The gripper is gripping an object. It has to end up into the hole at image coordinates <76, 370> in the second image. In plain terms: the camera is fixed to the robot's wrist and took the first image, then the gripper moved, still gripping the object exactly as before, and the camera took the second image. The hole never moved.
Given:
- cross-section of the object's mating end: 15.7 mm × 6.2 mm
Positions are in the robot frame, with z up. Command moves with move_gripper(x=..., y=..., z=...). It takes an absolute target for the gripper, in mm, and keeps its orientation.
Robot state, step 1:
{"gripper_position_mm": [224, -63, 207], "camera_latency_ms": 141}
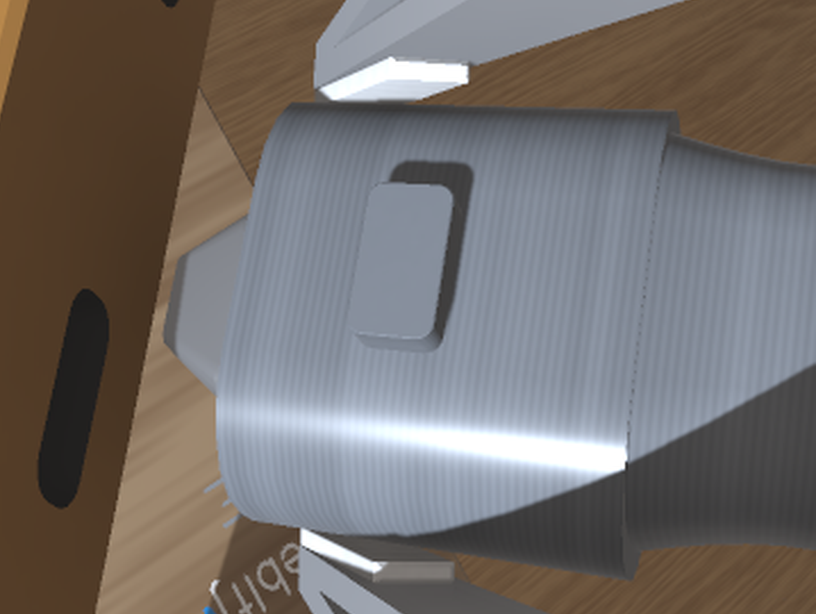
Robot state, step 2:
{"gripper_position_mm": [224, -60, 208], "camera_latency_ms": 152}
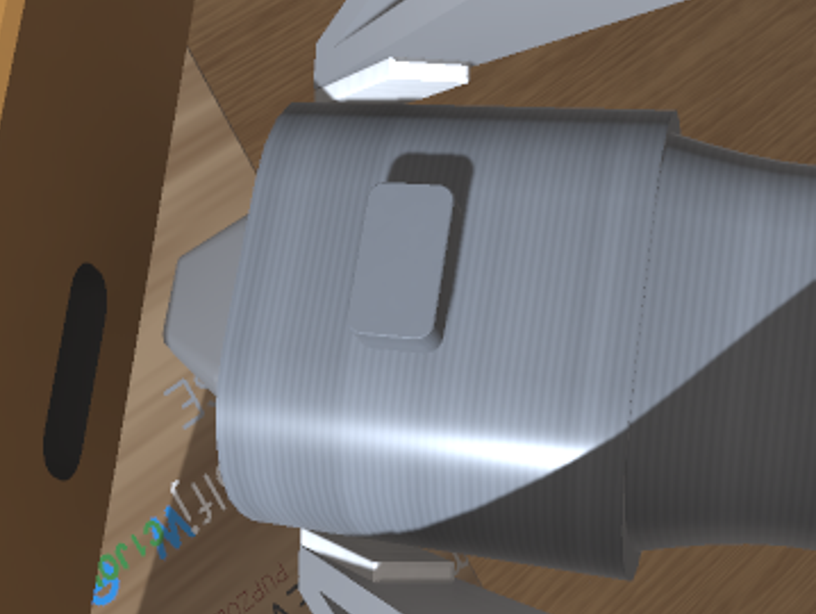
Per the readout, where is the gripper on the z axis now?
208
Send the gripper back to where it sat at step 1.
move_gripper(x=224, y=-63, z=207)
